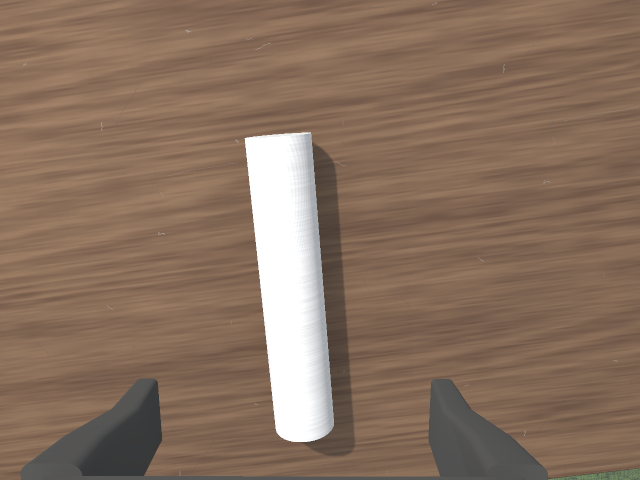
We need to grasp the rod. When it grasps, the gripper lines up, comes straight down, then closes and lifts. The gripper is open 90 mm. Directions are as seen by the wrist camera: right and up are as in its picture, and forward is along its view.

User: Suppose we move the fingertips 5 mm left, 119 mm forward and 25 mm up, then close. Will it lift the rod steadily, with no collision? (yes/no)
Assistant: no

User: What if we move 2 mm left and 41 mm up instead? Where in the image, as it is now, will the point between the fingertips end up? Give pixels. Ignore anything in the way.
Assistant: (288, 288)

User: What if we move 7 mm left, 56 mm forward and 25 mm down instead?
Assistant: (283, 429)

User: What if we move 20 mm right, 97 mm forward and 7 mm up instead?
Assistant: (342, 339)

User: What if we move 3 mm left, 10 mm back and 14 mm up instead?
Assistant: (283, 377)

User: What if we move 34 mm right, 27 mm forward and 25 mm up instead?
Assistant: (387, 322)

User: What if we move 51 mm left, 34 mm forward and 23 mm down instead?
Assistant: (169, 443)

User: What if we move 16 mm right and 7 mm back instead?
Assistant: (342, 418)
